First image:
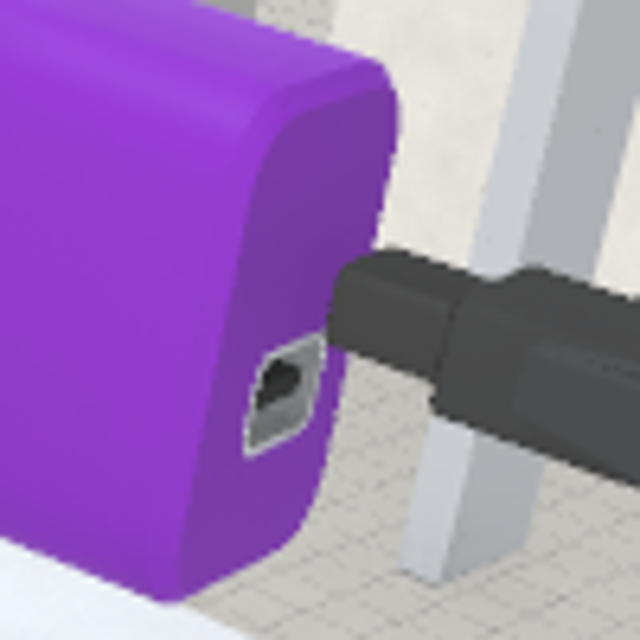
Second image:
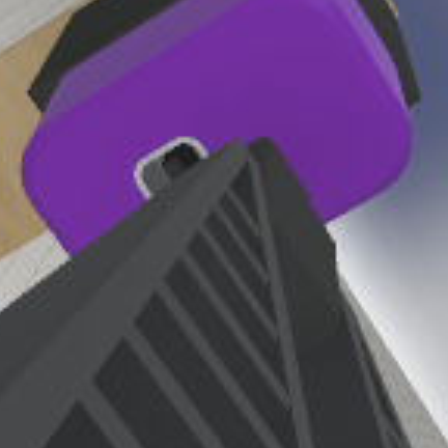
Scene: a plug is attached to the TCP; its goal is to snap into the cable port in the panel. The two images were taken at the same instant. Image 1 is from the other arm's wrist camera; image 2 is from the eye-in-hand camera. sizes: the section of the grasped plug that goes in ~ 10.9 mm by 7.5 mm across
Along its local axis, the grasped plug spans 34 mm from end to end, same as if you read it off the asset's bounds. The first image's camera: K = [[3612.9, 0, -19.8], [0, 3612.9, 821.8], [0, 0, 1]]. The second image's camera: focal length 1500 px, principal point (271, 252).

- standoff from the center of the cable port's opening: 3.2 mm
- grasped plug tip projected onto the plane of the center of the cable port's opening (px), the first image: (325, 282)
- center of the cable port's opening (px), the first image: (284, 393)
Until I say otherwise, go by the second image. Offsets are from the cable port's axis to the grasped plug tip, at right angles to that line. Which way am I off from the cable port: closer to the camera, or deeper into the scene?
Closer to the camera.
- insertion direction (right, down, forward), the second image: [0.01, -0.37, 0.93]
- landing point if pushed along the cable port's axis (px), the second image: (265, 175)
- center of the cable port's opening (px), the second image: (187, 191)
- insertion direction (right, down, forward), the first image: [-0.83, -0.37, 0.42]
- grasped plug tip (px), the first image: (357, 293)
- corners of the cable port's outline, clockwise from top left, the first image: (262, 363), (325, 336), (306, 422), (243, 451)
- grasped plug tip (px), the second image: (265, 183)
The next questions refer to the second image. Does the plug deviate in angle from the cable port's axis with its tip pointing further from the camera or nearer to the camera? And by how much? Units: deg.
0.0°
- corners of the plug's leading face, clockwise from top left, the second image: (216, 163), (267, 132), (314, 203), (263, 233)
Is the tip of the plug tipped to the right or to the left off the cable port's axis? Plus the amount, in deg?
0.0°
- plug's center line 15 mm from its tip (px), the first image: (512, 349)
